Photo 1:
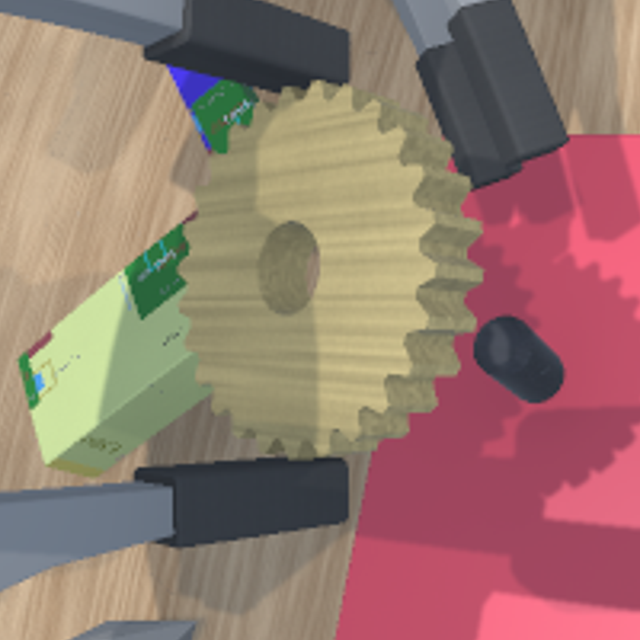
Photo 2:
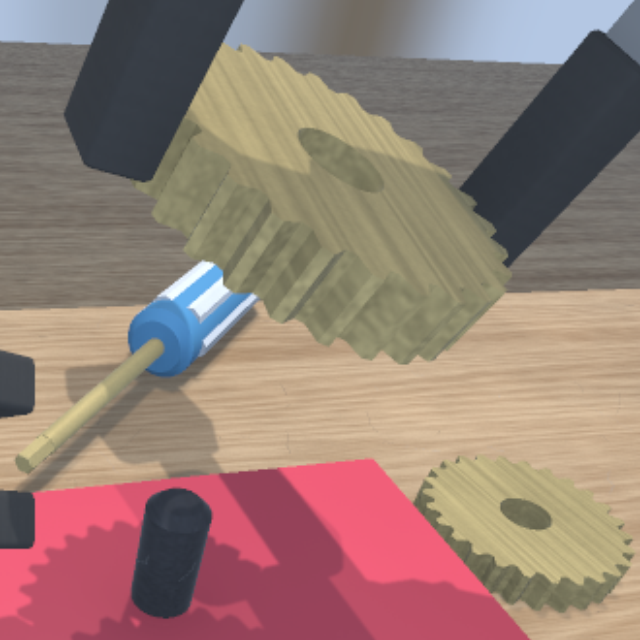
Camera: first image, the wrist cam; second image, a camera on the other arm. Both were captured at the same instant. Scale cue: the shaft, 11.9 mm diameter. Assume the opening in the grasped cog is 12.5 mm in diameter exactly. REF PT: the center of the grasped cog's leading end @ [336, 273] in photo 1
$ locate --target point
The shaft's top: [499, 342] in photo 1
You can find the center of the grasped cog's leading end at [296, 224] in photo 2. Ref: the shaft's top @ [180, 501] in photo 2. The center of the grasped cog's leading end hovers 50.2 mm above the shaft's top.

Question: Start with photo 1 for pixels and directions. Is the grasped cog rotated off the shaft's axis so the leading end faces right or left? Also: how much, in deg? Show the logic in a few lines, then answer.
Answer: Leading end at [336, 273]
10 mm back along its center line: [282, 267]
If it were straight, that would be at [300, 246]
The difference has a component of 19.5 px left
At about 6.69 px/mm, that's 19.5 / 6.69 = 2.9 mm
Its back end leans asin(2.9 / 10) = 17° that way, so its leading end points right
=> right, 17 degrees
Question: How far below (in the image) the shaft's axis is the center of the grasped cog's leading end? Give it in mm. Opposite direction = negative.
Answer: 4.0
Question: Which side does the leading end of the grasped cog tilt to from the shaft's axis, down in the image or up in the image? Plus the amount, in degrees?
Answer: up, 12 degrees
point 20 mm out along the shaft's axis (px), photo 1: [459, 308]
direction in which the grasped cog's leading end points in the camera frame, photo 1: [0.66, 0.00, 0.75]
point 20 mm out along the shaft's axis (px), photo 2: [201, 404]
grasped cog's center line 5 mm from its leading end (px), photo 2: [320, 190]
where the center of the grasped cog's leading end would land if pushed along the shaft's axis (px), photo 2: [220, 518]
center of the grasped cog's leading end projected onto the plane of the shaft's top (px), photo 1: [467, 367]
